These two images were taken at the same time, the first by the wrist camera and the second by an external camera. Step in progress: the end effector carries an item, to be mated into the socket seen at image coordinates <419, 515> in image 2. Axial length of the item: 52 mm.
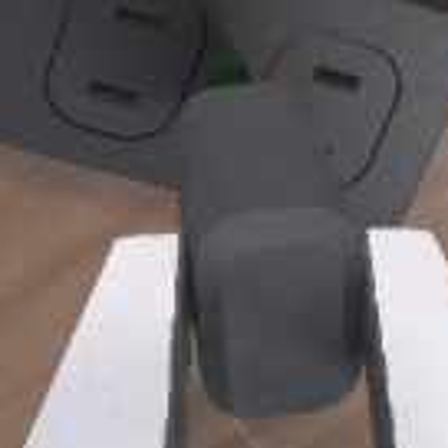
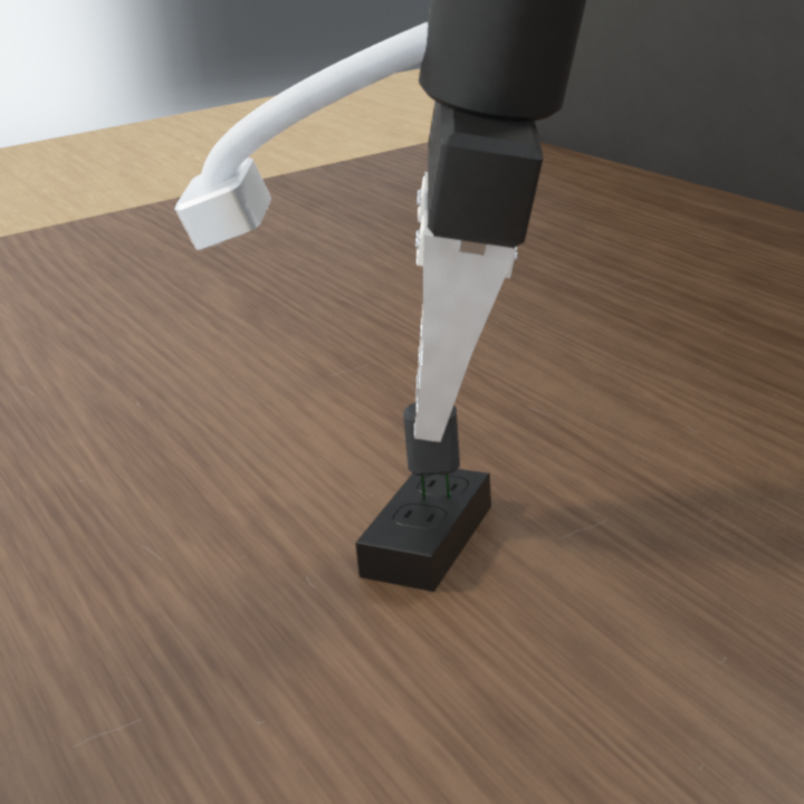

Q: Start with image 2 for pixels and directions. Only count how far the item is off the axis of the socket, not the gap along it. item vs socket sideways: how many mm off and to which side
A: 9.3 mm, right

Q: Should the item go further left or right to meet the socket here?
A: left

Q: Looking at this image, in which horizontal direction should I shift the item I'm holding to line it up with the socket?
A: To the left.

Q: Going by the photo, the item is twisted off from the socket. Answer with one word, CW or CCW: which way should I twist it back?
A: CW

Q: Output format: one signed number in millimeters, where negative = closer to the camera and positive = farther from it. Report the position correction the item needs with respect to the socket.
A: -14.4

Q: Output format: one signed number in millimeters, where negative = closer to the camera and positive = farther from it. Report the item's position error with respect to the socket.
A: 14.4

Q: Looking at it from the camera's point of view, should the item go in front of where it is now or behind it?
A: front

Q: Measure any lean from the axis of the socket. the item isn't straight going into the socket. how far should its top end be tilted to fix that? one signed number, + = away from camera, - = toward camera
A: -2.6°
